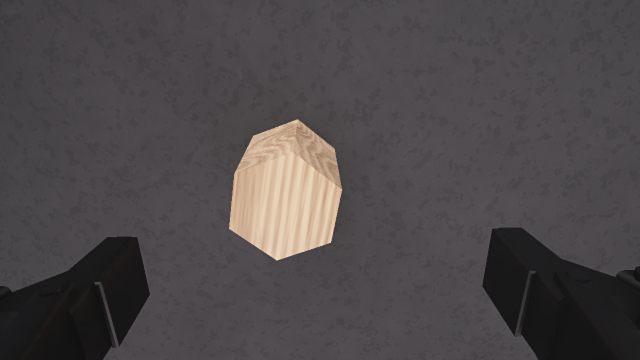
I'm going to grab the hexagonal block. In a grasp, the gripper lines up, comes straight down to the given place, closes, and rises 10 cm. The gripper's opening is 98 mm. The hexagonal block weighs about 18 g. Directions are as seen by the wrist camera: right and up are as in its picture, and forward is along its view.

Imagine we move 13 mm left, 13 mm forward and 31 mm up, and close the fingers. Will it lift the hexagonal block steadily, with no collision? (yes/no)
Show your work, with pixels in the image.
Open fingertips: (121, 158) and (428, 152)
Their height above the table: 21 mm
Way in: clear.
The fingers overlap it by 18 mm from their tips.
Width at the pads: 31 mm
Once gripped, the pads press on it about 5° from head-on.
Weight: about 18 g
Center of mass: (288, 183), 9 mm horizontally from the middle of where it's gripped
The pads can hold that.
Answer: yes
